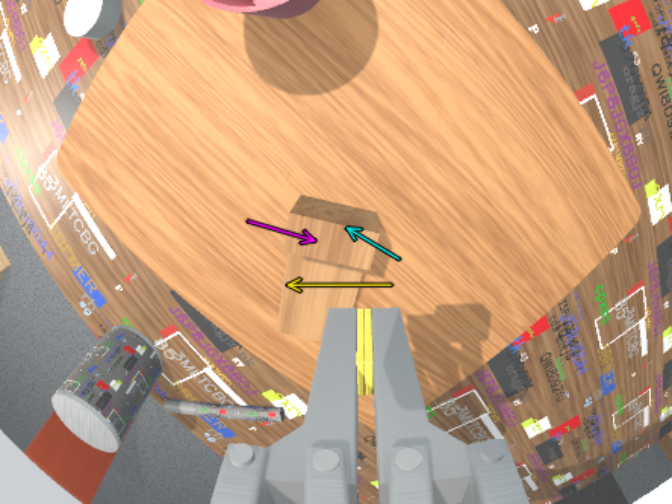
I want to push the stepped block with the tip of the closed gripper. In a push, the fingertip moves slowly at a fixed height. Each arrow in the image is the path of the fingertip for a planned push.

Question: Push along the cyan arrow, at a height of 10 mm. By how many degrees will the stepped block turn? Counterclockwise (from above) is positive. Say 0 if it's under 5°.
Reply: 29

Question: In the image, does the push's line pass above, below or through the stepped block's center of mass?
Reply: Above it

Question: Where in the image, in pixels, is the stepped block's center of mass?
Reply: [326, 260]

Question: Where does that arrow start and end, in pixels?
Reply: From [398, 259] to [347, 228]
